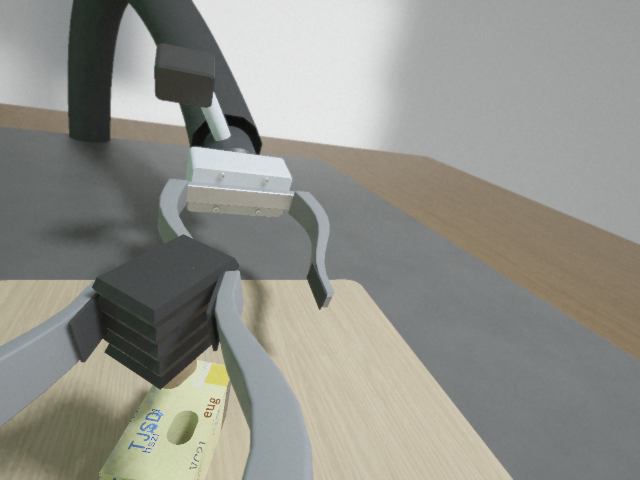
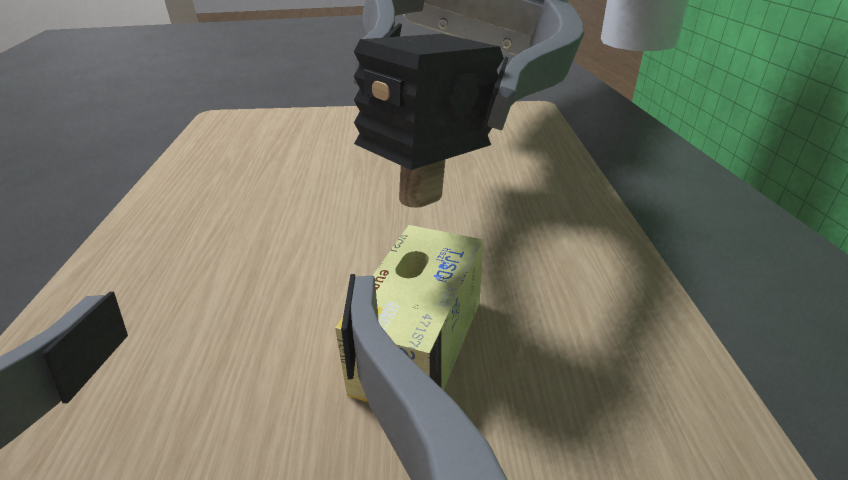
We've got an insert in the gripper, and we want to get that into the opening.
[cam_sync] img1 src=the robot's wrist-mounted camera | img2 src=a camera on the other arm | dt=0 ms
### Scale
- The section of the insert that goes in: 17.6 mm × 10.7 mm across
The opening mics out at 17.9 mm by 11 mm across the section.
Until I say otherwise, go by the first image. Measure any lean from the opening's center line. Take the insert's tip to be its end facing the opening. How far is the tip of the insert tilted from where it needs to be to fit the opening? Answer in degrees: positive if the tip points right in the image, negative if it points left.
+5°
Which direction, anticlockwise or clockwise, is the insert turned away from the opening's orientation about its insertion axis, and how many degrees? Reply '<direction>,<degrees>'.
clockwise,24
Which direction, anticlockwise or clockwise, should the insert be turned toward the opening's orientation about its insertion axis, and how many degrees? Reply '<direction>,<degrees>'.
anticlockwise,24
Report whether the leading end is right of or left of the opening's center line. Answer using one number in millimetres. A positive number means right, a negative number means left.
-4.1
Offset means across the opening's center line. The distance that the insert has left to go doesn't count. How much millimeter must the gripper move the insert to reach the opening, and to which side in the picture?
4.1 mm to the right
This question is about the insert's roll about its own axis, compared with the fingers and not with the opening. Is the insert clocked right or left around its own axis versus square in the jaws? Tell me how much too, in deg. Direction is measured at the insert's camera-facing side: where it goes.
33° left
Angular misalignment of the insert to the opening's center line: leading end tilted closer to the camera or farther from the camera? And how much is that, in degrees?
6° farther
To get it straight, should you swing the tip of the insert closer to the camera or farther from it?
closer
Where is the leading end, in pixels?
x=177, y=373
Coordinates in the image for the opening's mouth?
x=183, y=426
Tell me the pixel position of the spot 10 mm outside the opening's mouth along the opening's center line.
x=184, y=410
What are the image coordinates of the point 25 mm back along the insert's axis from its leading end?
x=174, y=328
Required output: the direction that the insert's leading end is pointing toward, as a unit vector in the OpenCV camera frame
[-0.15, 0.85, 0.50]
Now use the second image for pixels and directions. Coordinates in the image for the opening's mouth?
x=412, y=264
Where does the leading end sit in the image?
x=420, y=198
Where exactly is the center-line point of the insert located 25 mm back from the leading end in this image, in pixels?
x=425, y=131
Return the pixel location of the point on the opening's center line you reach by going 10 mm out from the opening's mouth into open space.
x=411, y=244
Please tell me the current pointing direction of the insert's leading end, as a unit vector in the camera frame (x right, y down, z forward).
[-0.08, 0.86, 0.50]
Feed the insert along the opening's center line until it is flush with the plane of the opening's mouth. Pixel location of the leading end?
x=422, y=265
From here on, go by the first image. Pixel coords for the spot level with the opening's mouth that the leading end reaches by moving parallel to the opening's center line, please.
x=173, y=425
